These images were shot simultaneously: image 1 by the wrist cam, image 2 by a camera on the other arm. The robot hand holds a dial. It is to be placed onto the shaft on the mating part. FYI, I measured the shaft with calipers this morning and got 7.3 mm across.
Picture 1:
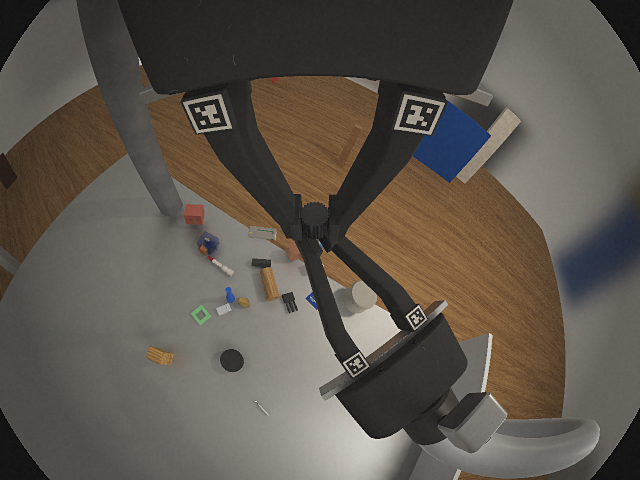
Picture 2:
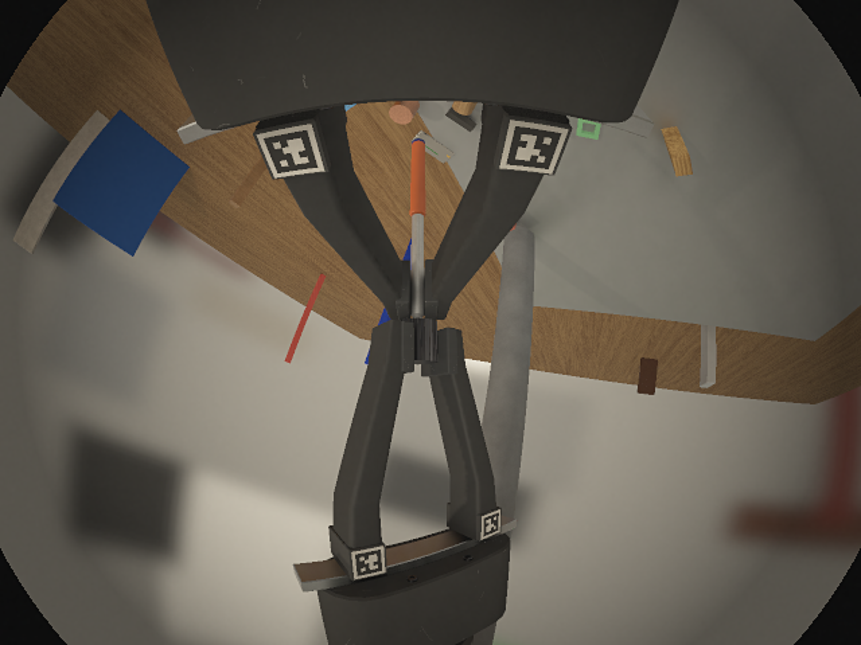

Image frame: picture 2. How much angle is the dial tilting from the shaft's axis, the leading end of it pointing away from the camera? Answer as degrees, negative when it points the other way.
0
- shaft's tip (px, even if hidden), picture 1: [314, 229]
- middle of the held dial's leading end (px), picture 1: [314, 227]
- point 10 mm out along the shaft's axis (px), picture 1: [314, 223]
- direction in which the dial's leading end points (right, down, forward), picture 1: [-0.01, 0.41, 0.91]
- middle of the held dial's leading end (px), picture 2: [417, 322]
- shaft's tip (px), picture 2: [417, 317]
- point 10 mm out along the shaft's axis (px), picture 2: [417, 336]
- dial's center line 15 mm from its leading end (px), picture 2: [417, 350]
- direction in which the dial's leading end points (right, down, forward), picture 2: [-0.02, -0.97, 0.25]
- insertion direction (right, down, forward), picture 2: [-0.01, -0.97, 0.25]
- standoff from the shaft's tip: 2.9 mm
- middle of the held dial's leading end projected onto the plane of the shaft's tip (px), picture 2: [417, 317]
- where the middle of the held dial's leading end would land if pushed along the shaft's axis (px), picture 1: [314, 229]
